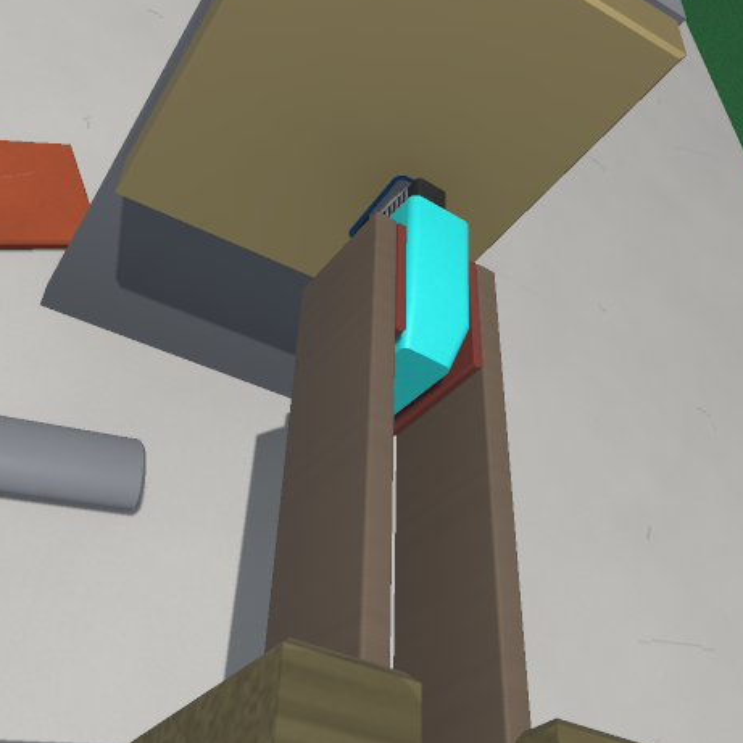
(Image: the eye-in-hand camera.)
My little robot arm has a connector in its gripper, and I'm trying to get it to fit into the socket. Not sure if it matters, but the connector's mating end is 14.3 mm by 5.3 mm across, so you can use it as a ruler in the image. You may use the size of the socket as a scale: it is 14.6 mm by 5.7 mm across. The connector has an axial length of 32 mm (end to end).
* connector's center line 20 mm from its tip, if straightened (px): [401, 313]
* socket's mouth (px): [390, 214]
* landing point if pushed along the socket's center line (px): [405, 190]
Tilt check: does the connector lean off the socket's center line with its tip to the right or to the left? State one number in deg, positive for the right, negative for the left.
+1
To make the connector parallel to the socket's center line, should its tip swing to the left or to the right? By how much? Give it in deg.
left, 1°
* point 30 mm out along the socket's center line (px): [384, 366]
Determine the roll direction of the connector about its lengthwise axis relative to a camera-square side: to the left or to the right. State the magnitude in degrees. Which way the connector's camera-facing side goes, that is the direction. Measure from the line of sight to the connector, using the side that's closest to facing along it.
right, 33°
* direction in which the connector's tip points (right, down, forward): [0.05, -0.73, 0.68]
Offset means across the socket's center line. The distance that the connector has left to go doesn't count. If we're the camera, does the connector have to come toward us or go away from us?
away from us
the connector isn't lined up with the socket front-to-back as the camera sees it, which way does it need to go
back, away from the camera
